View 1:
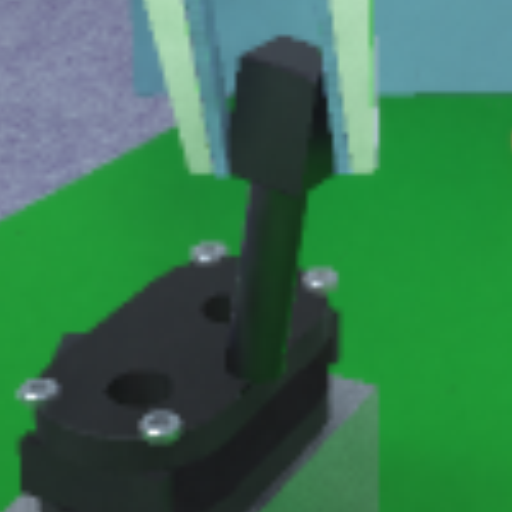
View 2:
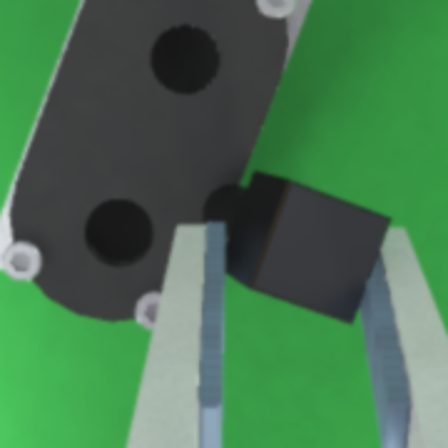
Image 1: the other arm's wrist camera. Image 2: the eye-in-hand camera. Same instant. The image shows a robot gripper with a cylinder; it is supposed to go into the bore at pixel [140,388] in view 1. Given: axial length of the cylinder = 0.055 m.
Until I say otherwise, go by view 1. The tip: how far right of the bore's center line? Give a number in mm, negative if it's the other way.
18.6
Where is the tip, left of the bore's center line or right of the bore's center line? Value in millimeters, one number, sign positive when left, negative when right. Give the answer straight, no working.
-18.6
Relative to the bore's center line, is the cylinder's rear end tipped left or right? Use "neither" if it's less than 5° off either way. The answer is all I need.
Right
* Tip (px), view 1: (253, 367)
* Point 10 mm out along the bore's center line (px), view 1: (138, 332)
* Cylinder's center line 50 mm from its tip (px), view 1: (294, 82)
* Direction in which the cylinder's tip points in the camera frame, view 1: [-0.14, 0.97, 0.21]
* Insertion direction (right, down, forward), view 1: [0.02, 0.97, 0.24]
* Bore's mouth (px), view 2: (118, 233)
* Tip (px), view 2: (231, 213)
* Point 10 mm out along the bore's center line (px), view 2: (116, 242)
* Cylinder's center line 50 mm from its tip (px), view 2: (312, 249)
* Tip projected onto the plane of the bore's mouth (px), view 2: (231, 211)
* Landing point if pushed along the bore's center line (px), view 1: (253, 382)
